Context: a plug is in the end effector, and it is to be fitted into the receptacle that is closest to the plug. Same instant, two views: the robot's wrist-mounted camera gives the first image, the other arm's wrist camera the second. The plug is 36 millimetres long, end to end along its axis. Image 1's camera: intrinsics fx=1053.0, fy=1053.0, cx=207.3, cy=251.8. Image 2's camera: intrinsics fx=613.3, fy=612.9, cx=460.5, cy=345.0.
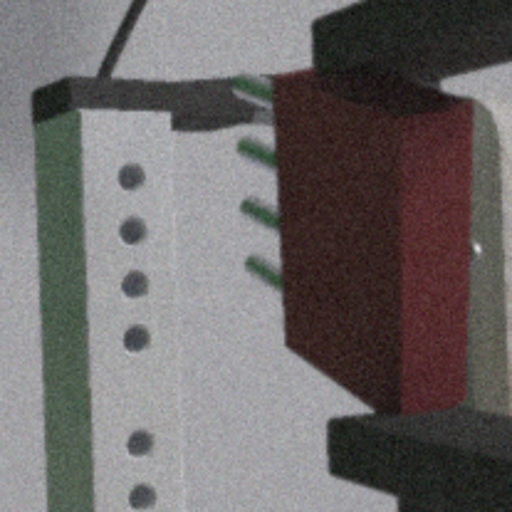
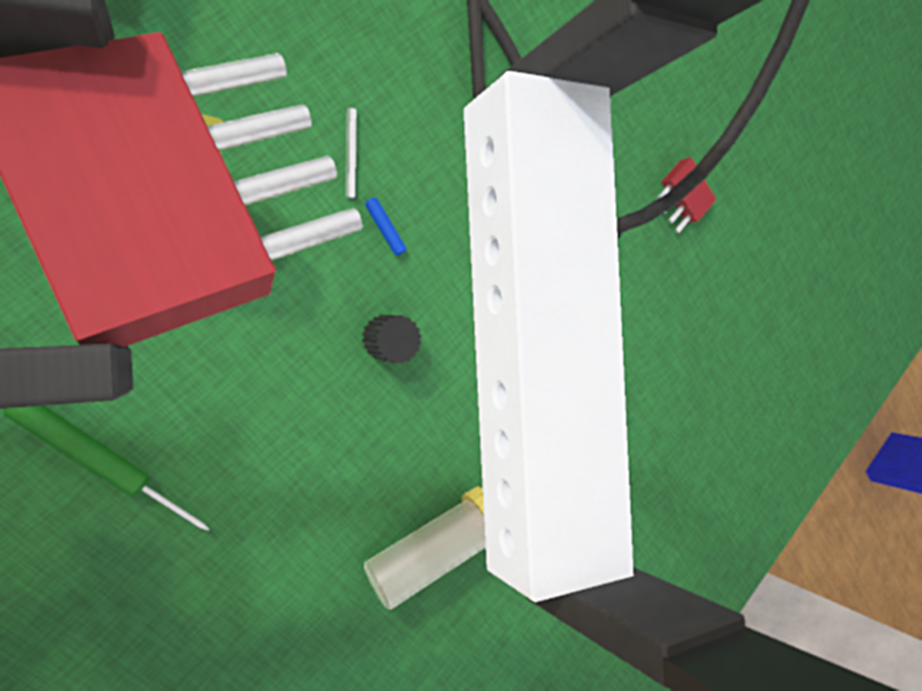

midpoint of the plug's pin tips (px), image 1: (248,177)
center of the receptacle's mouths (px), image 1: (133,258)
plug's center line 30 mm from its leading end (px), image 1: (398,253)
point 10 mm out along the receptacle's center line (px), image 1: (163,258)
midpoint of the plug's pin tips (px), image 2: (318,141)
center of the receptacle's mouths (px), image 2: (490,225)
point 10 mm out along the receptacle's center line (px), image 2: (434,223)
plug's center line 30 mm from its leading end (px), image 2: (81,204)
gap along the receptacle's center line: 0.0281 m
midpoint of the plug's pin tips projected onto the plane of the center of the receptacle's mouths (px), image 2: (498,158)
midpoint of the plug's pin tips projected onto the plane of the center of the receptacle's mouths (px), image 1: (152,192)
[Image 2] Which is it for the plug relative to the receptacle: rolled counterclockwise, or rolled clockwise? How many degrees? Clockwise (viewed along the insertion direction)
counterclockwise, 13 degrees
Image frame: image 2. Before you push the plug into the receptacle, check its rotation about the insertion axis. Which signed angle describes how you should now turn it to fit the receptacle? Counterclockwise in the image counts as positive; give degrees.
-13°
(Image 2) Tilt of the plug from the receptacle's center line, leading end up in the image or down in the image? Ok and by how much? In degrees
up, 19 degrees
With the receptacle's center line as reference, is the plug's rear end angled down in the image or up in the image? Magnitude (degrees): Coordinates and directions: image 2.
down, 19 degrees
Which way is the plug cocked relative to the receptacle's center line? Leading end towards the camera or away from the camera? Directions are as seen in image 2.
away
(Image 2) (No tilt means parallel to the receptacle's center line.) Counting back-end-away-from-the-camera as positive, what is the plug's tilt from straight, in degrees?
-7 degrees
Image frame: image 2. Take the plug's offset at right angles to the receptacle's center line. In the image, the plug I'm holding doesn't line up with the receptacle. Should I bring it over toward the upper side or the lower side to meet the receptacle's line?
lower
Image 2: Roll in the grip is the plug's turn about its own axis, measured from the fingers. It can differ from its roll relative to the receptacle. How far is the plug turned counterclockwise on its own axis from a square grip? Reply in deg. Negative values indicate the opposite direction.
13
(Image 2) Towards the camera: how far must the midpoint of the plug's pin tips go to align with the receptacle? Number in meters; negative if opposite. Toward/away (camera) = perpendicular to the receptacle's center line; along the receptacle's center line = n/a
-0.0009
